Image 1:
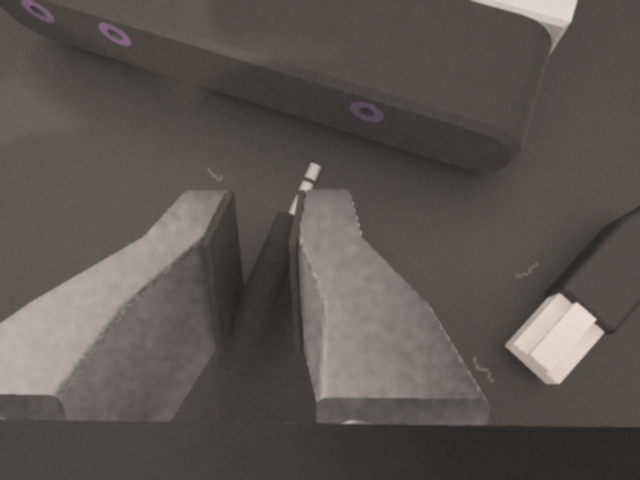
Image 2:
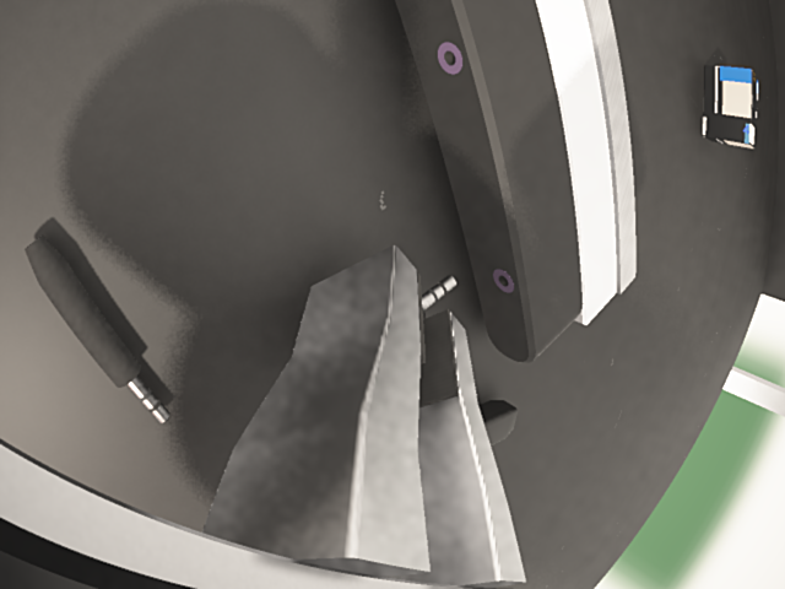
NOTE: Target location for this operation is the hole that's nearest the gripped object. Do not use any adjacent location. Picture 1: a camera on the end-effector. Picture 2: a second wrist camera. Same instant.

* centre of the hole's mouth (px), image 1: [366, 111]
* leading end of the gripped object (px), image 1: [316, 165]
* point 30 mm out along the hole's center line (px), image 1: [320, 236]
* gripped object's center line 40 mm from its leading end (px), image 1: [244, 332]
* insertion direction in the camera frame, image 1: [0.34, -0.91, 0.23]
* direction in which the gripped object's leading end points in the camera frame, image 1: [0.36, -0.89, 0.29]
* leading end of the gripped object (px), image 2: [452, 280]
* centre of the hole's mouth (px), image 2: [503, 280]
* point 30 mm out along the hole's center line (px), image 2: [425, 341]
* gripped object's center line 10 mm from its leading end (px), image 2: [426, 300]
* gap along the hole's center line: 13.6 mm
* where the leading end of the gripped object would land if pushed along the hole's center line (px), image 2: [486, 255]
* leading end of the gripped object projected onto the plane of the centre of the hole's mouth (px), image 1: [336, 113]
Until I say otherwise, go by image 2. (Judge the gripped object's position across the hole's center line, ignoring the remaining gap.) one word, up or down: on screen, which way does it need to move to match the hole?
down
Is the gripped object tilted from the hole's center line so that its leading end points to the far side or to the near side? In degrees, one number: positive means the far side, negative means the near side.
+4
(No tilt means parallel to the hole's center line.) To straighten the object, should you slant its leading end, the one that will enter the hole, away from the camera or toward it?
toward
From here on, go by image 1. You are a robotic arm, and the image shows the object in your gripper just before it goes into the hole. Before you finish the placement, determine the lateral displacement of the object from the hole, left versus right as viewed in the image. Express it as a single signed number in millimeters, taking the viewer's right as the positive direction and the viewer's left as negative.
-6.3 mm
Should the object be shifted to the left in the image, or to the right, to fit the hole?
It should be shifted to the right.
